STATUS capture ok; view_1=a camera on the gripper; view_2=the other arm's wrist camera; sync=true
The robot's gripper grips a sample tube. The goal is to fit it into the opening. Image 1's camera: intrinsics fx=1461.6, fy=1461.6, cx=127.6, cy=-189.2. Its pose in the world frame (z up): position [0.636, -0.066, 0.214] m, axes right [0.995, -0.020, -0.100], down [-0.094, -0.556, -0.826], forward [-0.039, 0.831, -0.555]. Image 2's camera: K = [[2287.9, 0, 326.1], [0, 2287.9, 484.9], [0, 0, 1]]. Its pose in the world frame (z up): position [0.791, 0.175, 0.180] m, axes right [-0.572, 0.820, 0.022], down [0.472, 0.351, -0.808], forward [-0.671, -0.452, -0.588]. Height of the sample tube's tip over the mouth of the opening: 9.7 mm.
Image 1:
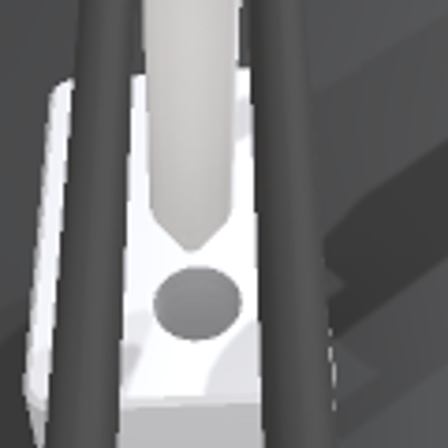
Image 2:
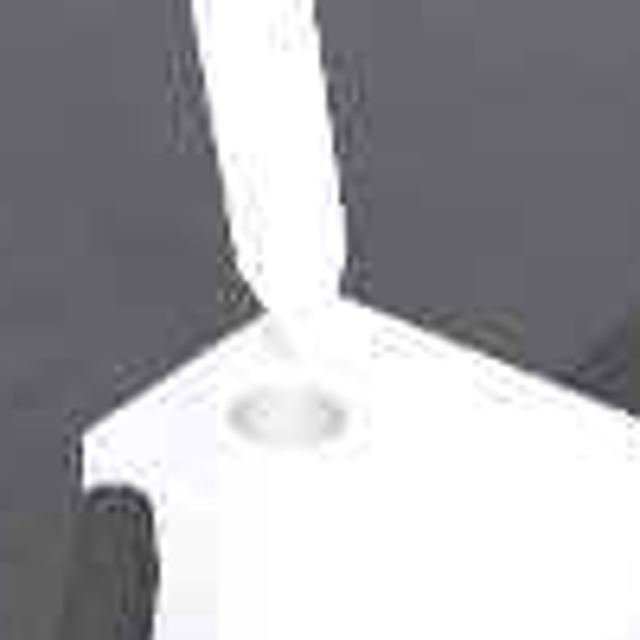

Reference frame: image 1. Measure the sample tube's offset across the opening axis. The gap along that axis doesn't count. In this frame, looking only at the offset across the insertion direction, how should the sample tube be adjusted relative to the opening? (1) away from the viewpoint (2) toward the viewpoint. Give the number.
2
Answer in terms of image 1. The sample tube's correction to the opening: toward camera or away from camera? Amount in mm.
Toward camera, 2.0 mm.
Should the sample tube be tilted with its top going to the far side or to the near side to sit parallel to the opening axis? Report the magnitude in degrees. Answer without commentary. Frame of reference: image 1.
8.0 deg to the far side
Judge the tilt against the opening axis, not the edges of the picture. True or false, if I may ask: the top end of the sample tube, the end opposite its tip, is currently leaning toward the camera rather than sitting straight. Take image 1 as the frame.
True
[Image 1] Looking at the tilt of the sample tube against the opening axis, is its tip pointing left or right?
Left
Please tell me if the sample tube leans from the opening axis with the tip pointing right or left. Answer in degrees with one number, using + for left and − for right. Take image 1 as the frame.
3.7
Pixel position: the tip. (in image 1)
(190, 243)
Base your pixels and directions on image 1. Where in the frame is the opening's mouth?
(197, 302)
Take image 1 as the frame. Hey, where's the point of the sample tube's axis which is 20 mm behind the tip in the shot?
(191, 155)
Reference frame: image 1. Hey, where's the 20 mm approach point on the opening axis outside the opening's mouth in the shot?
(186, 203)
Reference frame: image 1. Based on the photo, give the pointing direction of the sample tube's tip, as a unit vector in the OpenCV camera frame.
[0.03, 0.75, 0.66]
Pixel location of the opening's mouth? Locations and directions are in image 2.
(287, 415)
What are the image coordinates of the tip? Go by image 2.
(305, 341)
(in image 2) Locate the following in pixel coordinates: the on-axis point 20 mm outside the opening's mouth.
(290, 246)
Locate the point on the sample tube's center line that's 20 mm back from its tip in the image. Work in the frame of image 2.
(277, 163)
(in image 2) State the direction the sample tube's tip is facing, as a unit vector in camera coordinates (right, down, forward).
[0.13, 0.81, 0.57]
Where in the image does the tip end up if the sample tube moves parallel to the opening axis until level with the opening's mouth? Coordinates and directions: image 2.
(304, 421)
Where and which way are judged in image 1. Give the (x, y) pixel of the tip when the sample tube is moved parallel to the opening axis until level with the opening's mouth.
(196, 290)
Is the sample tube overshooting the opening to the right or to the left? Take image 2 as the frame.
right
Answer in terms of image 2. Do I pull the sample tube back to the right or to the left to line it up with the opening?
left
